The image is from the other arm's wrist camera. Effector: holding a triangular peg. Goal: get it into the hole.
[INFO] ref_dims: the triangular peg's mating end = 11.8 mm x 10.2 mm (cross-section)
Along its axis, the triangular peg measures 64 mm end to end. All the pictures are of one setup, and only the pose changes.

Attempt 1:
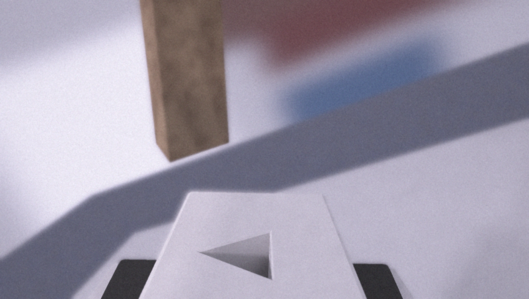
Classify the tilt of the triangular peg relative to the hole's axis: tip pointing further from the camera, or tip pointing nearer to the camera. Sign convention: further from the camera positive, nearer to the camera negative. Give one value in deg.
-2
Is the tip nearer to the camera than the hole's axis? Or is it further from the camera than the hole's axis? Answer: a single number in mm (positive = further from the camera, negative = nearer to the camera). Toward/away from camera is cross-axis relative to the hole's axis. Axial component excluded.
-3.5
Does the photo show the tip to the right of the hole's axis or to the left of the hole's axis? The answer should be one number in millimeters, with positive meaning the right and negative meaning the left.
-9.5
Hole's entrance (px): (246, 251)
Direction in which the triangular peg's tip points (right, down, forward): [0.03, 0.96, 0.27]
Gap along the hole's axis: 19.9 mm

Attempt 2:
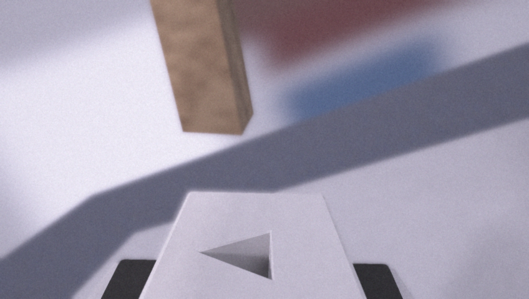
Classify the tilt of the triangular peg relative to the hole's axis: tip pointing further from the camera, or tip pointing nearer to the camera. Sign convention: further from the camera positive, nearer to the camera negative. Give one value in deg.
+1
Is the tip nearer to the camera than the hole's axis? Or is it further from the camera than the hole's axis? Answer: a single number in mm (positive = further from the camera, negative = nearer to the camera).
-3.0
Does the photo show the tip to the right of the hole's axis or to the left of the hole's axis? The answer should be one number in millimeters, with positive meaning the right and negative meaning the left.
-3.4
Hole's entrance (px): (246, 251)
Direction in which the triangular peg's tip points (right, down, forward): [0.17, 0.93, 0.32]
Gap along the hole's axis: 23.1 mm

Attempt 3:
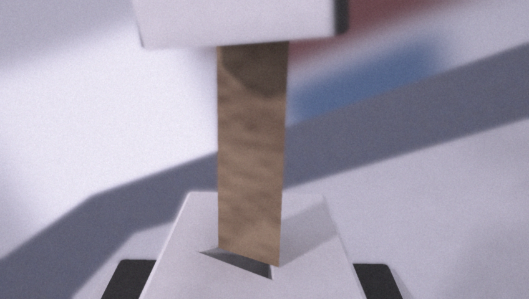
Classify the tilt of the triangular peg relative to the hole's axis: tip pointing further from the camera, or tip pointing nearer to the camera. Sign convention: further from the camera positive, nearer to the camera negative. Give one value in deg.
0
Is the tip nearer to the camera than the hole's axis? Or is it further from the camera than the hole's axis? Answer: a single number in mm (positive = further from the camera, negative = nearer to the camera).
+1.1
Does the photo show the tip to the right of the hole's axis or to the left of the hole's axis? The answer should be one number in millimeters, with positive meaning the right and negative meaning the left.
+1.7
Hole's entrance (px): (246, 251)
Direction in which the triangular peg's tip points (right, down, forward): [-0.03, 0.96, 0.29]
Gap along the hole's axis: 0.1 mm

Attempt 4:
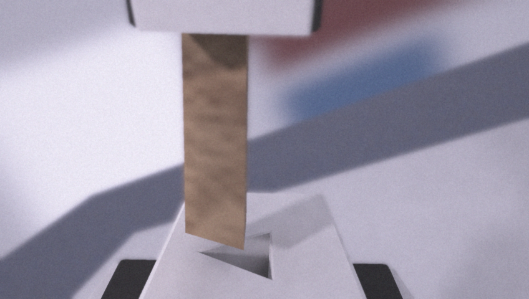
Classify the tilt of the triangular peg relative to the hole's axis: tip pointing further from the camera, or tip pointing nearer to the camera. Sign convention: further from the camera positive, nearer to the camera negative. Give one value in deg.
-5
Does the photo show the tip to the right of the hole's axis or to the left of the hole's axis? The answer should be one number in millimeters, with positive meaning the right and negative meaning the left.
-3.7
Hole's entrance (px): (246, 251)
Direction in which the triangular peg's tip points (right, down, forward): [-0.02, 0.98, 0.21]
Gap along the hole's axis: 3.6 mm

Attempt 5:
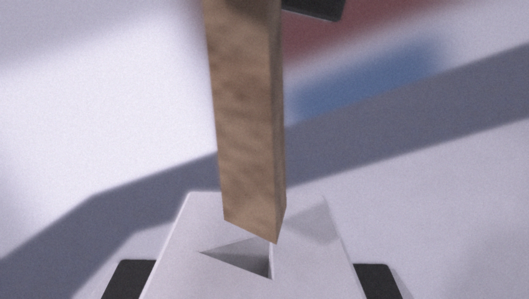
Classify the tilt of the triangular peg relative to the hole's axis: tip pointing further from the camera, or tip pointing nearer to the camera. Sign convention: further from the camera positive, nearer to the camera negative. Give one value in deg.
+4
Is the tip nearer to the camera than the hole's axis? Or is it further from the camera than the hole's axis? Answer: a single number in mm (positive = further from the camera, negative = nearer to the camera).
+0.2
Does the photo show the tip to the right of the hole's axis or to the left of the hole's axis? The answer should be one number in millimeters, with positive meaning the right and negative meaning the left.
+2.6
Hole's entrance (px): (246, 251)
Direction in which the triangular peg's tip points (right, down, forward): [0.05, 0.93, 0.37]
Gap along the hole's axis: 5.6 mm

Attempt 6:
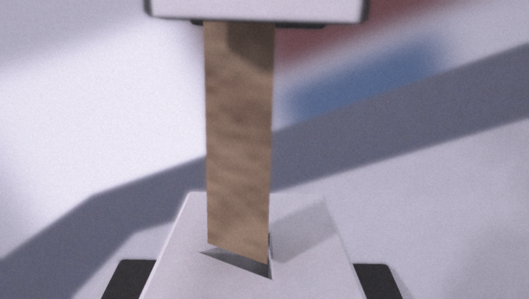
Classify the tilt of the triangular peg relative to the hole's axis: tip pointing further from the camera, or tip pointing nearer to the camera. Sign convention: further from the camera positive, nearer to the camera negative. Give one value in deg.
0
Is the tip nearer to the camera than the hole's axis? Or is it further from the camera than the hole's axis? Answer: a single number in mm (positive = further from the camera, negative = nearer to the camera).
0.0
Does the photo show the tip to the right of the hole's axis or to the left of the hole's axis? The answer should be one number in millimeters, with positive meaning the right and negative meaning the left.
0.0
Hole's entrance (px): (246, 251)
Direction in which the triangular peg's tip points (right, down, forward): [-0.03, 0.96, 0.29]
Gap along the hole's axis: 1.6 mm

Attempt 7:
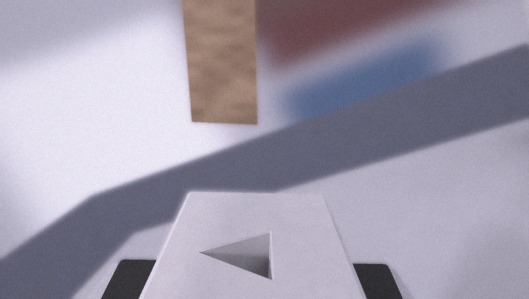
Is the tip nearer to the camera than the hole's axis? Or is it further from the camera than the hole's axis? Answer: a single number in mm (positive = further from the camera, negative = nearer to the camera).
+7.1
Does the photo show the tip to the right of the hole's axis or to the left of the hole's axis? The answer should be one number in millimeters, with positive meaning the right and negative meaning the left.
-3.0
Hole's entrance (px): (246, 251)
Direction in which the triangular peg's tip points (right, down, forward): [0.02, 0.96, 0.29]
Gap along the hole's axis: 22.0 mm

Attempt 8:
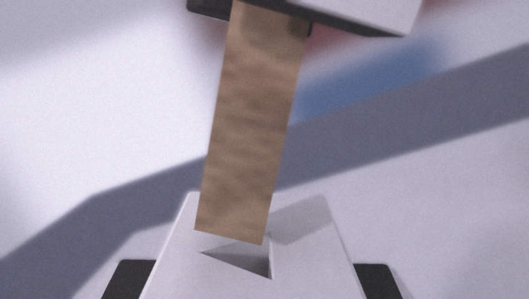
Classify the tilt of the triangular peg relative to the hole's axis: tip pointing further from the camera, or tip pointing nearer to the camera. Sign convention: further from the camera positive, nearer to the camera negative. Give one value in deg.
-4
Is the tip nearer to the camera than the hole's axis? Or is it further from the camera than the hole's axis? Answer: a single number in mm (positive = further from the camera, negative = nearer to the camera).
+2.2
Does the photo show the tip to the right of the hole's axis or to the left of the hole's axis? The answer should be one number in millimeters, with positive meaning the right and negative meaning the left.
-2.7
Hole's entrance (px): (246, 251)
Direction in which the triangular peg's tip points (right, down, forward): [-0.20, 0.96, 0.21]
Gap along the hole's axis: 3.1 mm
